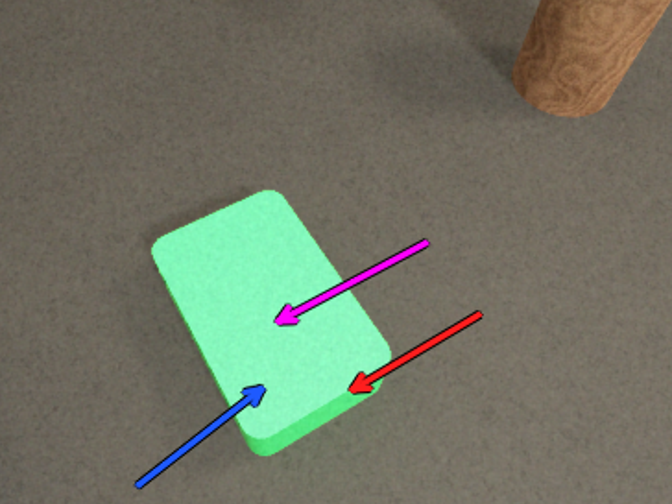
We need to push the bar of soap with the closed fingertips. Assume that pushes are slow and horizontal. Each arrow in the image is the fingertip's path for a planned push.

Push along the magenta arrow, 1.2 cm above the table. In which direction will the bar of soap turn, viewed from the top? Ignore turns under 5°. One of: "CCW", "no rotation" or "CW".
CW
